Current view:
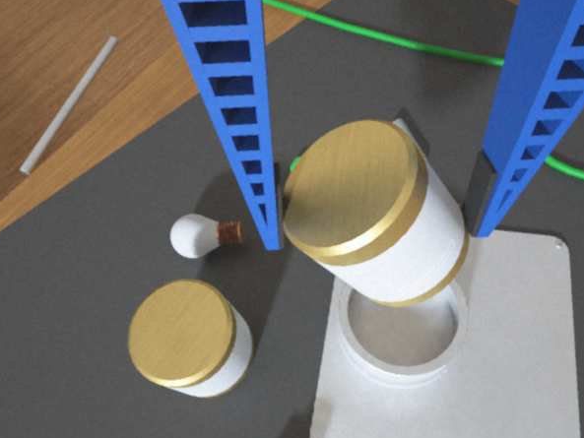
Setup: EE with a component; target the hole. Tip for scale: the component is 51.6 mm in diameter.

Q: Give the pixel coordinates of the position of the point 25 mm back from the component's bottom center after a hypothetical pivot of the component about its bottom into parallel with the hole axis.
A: (412, 219)
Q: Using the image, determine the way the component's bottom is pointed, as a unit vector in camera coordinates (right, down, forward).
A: [0.57, 0.43, 0.70]
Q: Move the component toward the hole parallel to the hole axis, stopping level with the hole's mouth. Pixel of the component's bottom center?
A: (397, 288)
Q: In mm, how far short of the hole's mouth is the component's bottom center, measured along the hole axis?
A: 53.4 mm
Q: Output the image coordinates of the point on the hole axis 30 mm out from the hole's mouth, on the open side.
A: (407, 291)
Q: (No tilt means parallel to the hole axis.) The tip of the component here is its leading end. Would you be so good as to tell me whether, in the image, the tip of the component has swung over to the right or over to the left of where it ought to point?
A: It has swung 28.2° over to the right.
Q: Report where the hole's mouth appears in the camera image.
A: (402, 310)
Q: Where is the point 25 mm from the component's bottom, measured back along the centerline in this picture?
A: (378, 219)
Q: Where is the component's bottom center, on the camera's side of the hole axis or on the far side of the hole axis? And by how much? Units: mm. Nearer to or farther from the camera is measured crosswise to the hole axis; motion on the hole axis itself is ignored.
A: 10.3 mm to the far side
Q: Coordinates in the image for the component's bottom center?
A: (406, 247)
